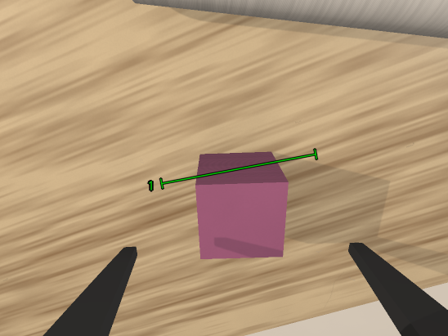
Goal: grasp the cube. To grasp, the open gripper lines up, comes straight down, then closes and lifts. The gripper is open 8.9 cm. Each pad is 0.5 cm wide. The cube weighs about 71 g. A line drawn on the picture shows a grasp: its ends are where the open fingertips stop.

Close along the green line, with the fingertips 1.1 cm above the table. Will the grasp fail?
No.
